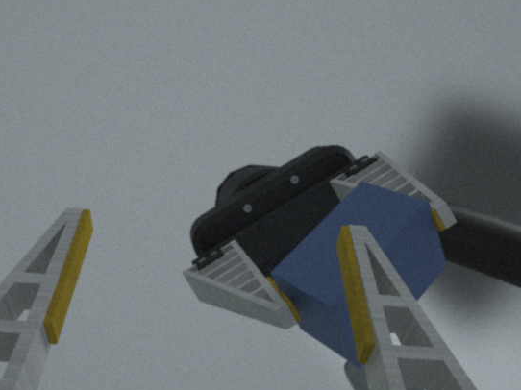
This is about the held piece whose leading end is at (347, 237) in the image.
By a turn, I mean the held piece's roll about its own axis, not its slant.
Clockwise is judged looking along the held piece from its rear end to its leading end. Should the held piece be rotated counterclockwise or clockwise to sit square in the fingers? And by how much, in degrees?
18° counterclockwise
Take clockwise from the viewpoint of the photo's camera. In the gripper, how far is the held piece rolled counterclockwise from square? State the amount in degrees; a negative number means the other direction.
18
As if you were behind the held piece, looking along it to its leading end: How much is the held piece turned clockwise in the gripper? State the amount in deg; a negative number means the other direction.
18
